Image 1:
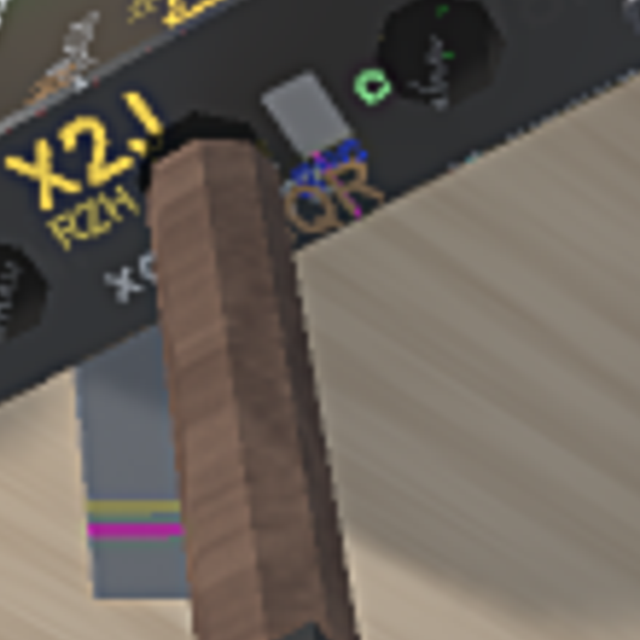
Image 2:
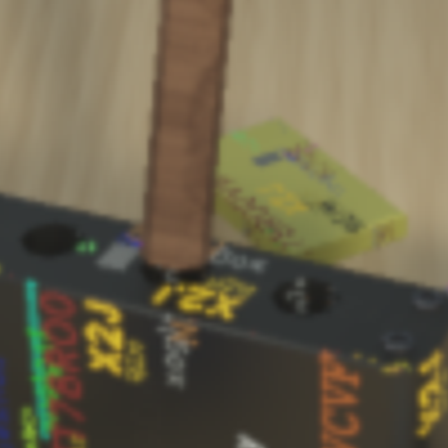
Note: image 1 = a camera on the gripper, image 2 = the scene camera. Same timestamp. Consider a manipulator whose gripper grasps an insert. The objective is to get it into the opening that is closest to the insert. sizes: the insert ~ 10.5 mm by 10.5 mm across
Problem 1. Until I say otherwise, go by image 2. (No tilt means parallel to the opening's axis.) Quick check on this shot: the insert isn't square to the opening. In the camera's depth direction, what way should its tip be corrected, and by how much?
Away from the camera, 14.3°

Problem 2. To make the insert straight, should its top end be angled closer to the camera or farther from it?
It should be angled closer to the camera.

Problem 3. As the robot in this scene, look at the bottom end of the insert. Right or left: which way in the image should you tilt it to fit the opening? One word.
right

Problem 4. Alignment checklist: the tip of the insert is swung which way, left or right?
left
